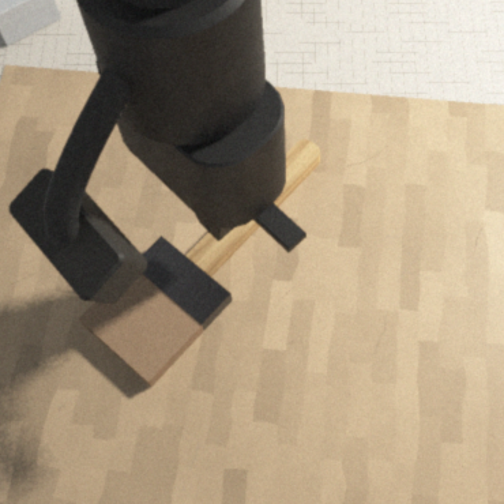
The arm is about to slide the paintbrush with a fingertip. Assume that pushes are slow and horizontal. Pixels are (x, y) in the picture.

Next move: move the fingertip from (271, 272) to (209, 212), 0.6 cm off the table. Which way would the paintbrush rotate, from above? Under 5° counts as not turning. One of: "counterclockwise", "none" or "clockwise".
counterclockwise
